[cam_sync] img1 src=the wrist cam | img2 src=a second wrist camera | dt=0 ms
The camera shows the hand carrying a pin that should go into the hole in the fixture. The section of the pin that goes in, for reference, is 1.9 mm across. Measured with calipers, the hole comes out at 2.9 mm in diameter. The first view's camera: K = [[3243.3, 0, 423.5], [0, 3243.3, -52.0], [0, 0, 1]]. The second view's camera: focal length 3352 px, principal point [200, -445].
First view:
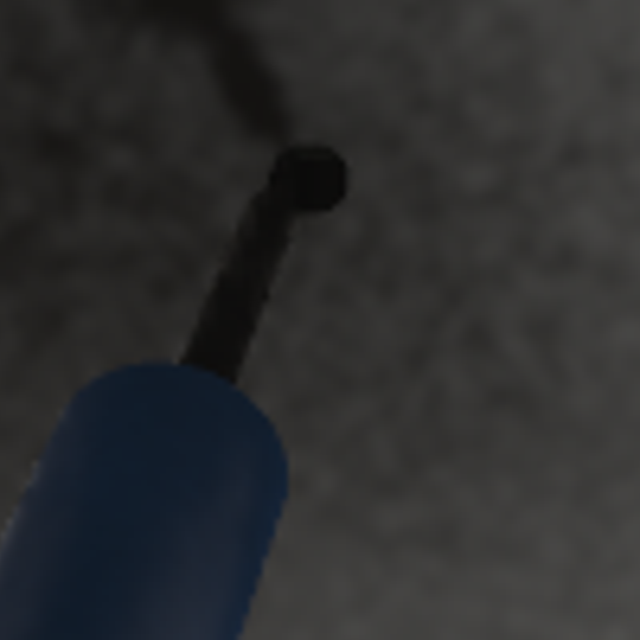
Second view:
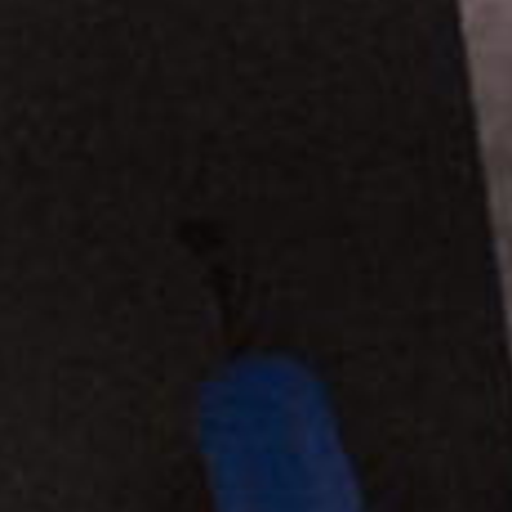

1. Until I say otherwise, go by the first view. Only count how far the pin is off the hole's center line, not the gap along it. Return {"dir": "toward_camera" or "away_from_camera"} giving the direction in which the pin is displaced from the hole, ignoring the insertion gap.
{"dir": "toward_camera"}

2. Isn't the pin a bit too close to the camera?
Yes

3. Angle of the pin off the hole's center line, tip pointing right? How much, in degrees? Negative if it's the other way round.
7

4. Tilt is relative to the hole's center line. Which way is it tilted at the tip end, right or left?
right

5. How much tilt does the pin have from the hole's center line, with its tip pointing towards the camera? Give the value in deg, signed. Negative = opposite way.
1
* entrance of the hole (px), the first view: [309, 179]
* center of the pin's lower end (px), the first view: [285, 178]
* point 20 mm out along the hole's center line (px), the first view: [284, 460]
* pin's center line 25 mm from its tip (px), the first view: [134, 554]
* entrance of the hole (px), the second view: [199, 231]
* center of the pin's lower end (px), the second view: [213, 252]
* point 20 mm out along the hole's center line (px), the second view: [199, 393]
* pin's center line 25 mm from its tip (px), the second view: [273, 459]
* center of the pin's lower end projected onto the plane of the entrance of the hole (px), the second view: [212, 241]
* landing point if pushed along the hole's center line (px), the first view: [287, 161]

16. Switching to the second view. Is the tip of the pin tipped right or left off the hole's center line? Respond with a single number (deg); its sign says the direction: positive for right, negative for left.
-7

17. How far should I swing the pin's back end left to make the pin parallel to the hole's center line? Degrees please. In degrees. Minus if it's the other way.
7
